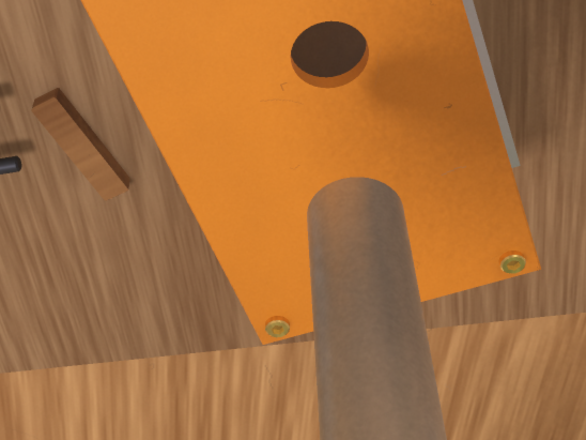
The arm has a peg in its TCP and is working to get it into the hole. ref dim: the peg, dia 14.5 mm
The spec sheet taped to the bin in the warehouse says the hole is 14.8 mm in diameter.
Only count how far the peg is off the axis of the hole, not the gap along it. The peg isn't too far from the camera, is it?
Yes, it is.
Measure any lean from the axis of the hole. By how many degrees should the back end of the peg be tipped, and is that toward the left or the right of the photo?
2.0°, toward the right.
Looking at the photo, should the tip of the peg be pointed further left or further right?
It should be pointed further left.
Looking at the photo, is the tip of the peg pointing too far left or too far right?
It's pointing too far right.
